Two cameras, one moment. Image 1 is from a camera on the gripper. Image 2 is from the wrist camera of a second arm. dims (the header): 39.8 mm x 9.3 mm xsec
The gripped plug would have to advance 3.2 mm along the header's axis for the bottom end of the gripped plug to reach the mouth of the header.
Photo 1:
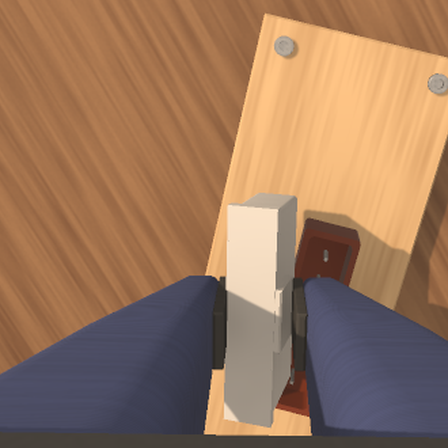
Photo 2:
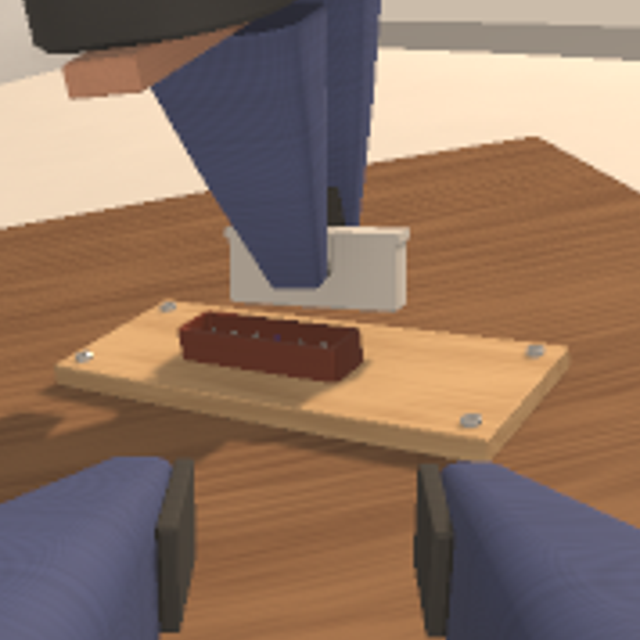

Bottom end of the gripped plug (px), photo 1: [274, 286]
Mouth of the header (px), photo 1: [308, 326]
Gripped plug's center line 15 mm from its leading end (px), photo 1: [252, 314]
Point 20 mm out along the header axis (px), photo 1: [307, 378]
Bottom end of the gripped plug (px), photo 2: [317, 303]
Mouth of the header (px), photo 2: [265, 328]
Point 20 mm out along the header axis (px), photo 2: [252, 243]
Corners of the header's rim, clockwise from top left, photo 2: [183, 327], [208, 312], [353, 330], [330, 347]
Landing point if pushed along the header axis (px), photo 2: [319, 316]
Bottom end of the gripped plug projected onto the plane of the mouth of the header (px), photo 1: [275, 280]
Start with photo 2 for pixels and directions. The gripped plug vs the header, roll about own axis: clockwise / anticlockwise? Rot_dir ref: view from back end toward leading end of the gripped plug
Anticlockwise
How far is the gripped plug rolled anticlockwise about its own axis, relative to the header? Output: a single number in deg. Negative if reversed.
12
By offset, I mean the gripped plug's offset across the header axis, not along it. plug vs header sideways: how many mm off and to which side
12 mm, right
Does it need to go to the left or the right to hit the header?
left
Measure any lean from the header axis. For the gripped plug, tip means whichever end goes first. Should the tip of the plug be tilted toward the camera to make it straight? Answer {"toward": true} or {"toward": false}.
{"toward": false}
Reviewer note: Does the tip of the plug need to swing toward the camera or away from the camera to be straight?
The tip needs to swing 9° away from the camera.
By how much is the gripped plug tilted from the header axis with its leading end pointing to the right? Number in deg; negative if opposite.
-7
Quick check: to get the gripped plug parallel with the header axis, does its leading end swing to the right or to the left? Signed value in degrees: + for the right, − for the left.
7
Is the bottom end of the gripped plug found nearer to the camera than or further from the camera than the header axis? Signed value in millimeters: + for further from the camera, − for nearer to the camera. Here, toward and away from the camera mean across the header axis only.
3
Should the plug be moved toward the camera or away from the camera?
toward the camera
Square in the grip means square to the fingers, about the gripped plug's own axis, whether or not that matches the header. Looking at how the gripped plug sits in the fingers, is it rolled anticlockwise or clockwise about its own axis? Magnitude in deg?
Clockwise, 1°
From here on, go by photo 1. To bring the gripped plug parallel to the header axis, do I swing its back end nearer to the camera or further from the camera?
Further
